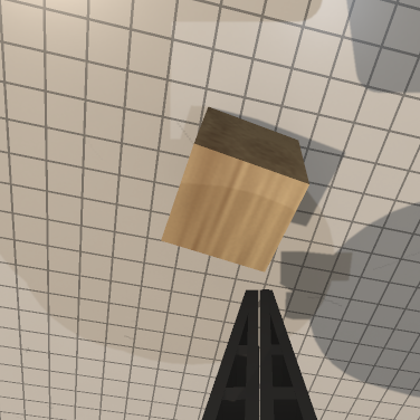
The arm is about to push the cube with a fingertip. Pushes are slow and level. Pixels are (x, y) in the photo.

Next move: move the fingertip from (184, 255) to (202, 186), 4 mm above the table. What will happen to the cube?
It slides, and turns clockwise by about 20° (seen from above).
